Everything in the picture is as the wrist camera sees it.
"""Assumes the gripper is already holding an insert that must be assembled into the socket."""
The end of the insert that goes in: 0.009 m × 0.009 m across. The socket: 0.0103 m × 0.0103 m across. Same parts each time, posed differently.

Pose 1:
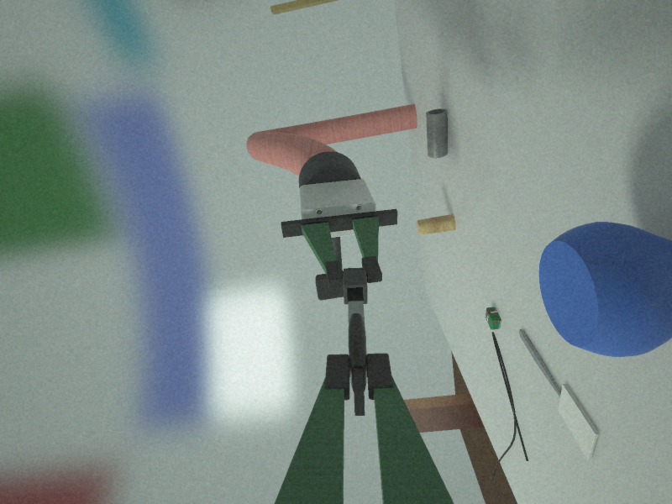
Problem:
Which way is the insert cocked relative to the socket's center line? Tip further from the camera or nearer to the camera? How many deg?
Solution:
0°
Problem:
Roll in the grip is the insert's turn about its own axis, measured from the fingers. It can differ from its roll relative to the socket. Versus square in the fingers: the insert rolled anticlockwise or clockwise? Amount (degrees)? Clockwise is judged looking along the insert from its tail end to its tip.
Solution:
0°
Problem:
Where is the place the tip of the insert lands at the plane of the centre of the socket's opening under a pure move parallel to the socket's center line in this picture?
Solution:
(355, 294)

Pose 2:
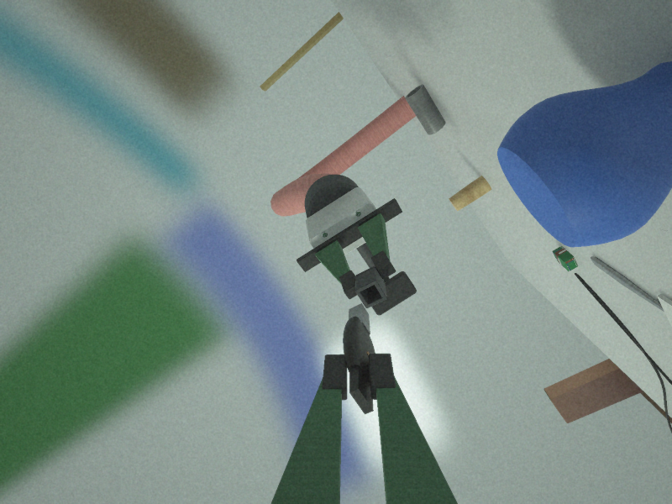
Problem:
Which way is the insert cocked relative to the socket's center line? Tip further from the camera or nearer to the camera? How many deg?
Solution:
0°
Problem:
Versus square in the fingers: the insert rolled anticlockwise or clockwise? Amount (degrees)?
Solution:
27° anticlockwise
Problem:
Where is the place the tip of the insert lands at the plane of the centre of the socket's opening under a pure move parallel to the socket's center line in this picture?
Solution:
(359, 302)

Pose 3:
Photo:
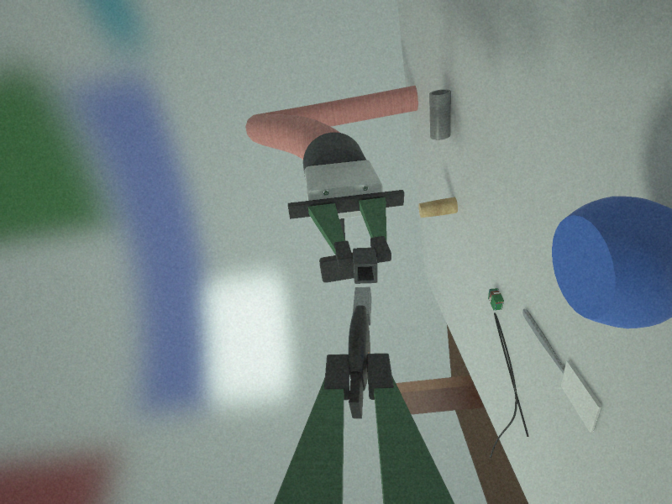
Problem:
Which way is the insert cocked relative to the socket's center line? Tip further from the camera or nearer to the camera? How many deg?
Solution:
10° nearer
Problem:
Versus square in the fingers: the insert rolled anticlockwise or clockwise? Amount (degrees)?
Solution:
5° anticlockwise
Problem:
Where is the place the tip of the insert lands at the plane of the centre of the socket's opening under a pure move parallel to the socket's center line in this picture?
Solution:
(361, 273)
